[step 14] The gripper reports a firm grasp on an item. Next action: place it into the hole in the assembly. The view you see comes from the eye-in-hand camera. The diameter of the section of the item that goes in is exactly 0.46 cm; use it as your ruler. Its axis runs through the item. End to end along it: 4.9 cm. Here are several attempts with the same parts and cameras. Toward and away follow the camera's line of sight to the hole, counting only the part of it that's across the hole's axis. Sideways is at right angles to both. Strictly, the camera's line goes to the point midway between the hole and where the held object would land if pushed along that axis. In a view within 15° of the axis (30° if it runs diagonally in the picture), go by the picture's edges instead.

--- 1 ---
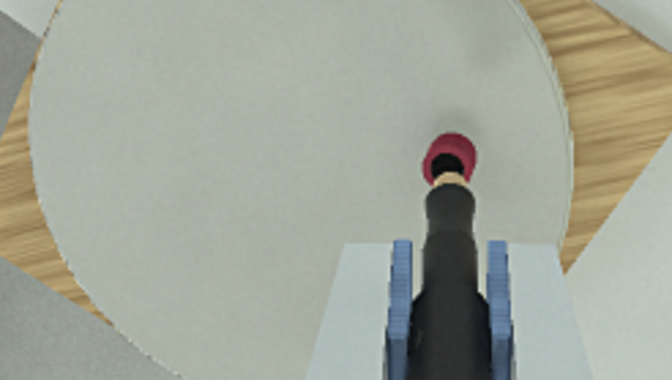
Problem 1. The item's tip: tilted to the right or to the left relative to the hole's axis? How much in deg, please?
left, 11°
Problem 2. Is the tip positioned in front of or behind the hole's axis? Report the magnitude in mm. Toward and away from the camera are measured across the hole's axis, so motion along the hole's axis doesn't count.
in front, 4 mm
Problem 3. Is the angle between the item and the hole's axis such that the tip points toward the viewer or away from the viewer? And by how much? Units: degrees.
toward, 6°
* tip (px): (450, 186)
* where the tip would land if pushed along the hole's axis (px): (463, 151)
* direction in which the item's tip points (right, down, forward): [-0.02, -0.60, 0.80]
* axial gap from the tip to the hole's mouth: 14 mm

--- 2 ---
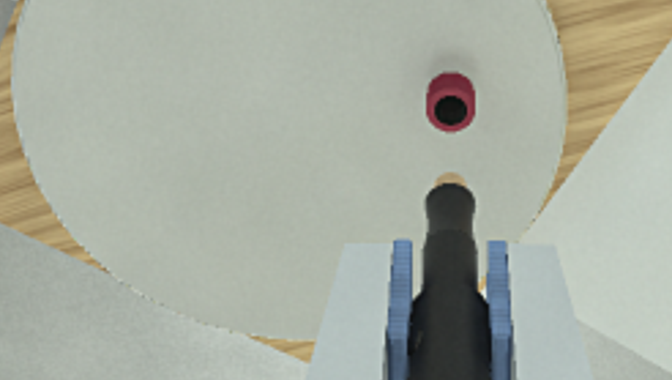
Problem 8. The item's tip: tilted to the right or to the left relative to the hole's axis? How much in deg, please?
0°
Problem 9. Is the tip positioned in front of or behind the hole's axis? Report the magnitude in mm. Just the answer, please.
0 mm
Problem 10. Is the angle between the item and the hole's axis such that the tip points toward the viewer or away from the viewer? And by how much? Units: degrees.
0°
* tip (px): (450, 186)
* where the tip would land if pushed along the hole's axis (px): (450, 110)
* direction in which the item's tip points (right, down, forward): [-0.02, -0.60, 0.80]
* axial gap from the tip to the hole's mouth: 23 mm

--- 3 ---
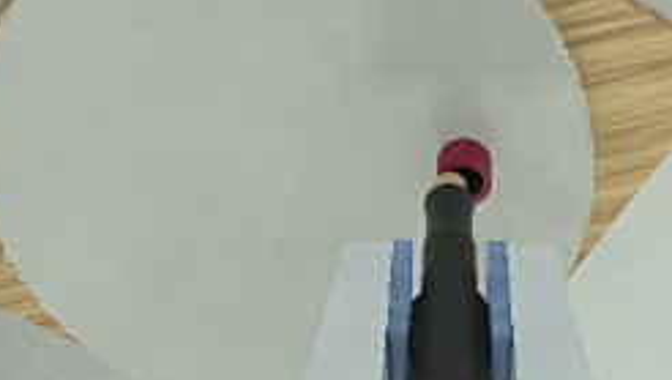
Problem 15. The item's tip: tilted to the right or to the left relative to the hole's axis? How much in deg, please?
0°
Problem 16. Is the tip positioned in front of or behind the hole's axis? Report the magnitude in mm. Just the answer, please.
0 mm
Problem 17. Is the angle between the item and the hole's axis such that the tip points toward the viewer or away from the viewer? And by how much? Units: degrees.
0°
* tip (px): (449, 186)
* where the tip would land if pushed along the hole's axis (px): (449, 185)
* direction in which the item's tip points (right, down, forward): [-0.02, -0.60, 0.80]
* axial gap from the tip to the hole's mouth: 0 mm

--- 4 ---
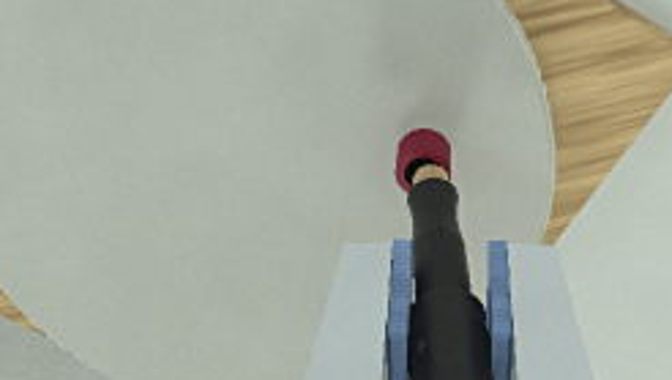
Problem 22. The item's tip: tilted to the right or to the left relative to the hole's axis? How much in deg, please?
left, 5°
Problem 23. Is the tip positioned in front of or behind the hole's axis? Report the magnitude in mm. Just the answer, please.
0 mm
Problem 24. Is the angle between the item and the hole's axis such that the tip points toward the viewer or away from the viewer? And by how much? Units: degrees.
toward, 3°
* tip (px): (430, 178)
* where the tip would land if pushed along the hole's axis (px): (430, 176)
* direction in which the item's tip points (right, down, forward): [-0.10, -0.65, 0.76]
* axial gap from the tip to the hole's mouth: 0 mm

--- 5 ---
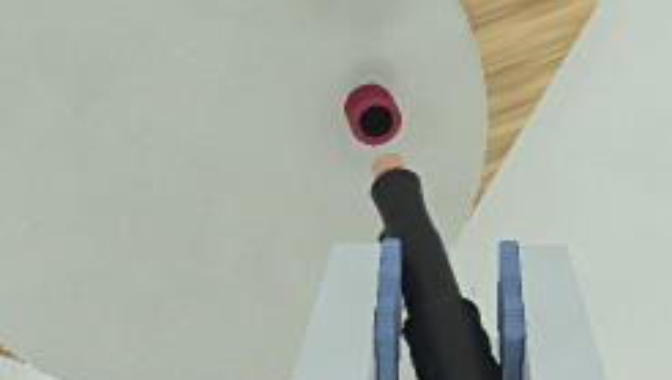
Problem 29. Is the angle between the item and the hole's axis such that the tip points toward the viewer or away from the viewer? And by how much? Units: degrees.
toward, 16°
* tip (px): (387, 165)
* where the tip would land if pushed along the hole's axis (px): (368, 123)
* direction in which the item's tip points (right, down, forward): [-0.27, -0.72, 0.64]
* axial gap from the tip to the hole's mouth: 15 mm
